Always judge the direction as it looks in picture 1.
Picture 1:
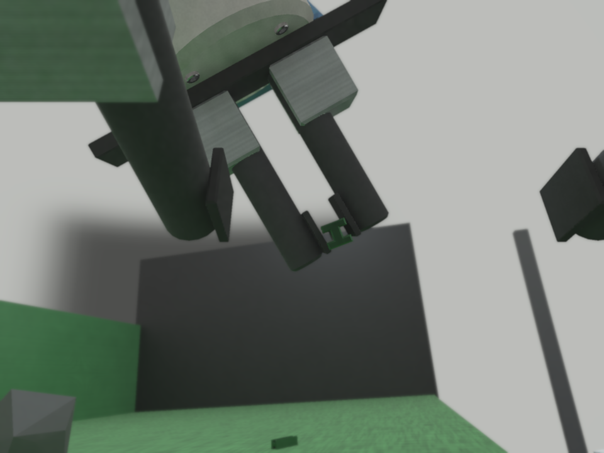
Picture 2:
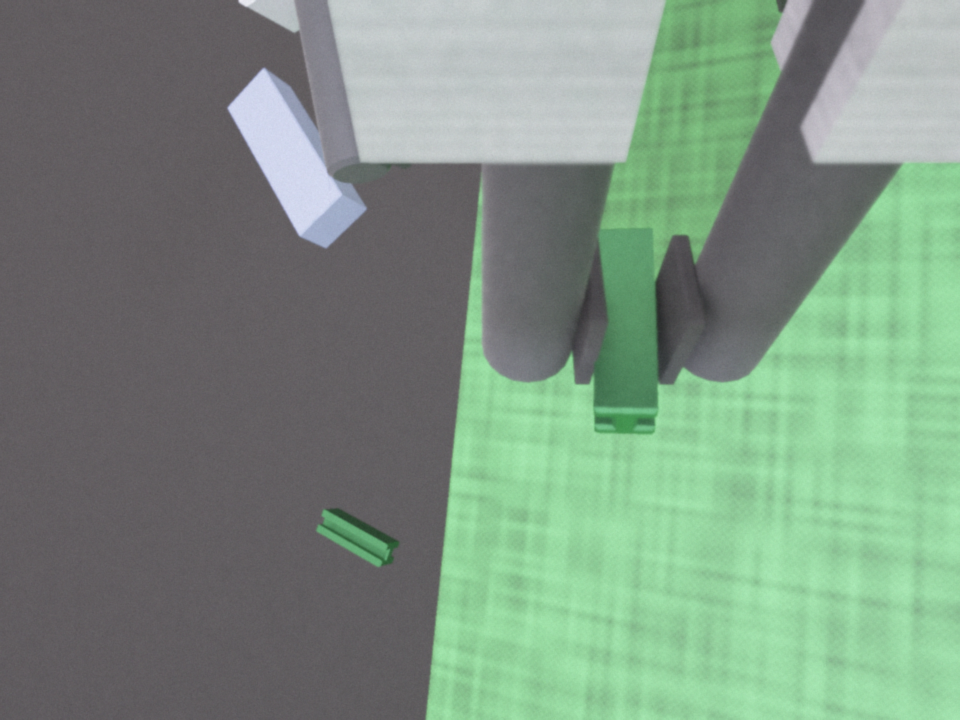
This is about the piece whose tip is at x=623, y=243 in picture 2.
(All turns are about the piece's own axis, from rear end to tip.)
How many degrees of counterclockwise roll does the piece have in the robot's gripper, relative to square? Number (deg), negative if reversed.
-9.5
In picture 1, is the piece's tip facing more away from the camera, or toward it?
toward
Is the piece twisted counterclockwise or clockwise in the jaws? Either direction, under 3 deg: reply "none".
clockwise
